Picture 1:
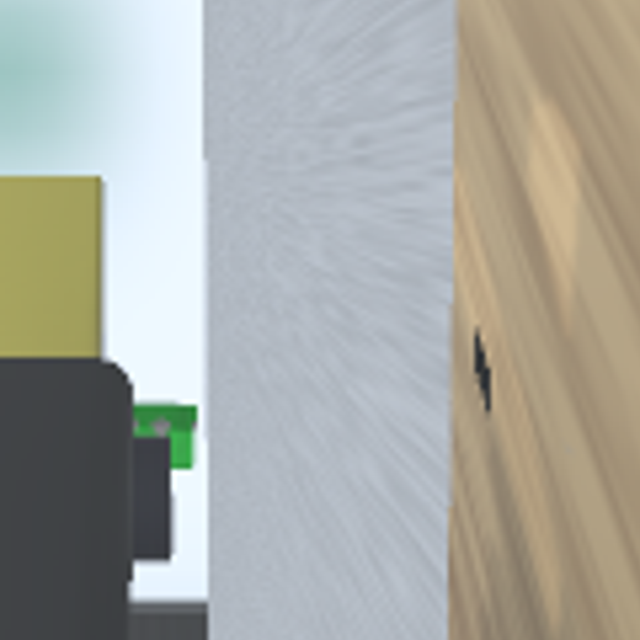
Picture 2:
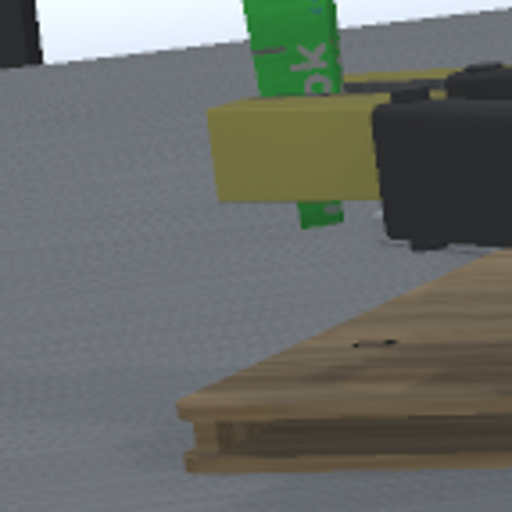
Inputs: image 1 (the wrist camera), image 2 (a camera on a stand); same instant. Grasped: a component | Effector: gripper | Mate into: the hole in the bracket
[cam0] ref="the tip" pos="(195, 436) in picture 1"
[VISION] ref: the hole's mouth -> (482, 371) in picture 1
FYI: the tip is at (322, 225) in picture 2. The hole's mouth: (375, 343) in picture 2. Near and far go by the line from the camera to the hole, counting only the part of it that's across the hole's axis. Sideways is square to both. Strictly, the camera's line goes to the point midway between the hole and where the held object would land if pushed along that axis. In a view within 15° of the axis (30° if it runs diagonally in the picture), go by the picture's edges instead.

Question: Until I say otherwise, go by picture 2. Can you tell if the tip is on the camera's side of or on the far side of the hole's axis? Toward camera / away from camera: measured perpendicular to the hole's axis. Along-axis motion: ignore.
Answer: camera's side
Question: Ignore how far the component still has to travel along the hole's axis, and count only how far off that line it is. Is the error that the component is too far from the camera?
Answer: No
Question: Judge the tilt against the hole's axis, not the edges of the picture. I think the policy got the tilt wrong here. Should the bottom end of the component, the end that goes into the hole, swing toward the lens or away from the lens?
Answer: away
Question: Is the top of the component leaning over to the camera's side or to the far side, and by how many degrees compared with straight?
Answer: To the far side, 2 degrees.
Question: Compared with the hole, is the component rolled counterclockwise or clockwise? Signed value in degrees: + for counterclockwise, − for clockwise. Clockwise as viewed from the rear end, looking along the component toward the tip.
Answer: 14
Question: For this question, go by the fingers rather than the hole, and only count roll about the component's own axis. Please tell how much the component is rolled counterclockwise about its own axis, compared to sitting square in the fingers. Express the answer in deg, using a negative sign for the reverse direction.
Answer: 24
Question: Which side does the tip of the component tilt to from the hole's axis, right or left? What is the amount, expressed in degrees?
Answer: right, 1°
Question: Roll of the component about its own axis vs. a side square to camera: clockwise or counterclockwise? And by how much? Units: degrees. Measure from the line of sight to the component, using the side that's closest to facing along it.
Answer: Hard to tell from this view: probably between 42° clockwise and 1° clockwise. I'd look again from closer, or from another side.
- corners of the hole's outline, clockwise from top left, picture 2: (349, 346), (359, 341), (400, 340), (391, 345)
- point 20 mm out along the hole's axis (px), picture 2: (354, 183)
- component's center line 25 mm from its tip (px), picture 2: (292, 22)
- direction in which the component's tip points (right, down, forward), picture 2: [0.15, 0.98, 0.11]
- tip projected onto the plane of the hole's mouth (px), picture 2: (338, 353)
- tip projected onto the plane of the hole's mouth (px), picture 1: (474, 435)
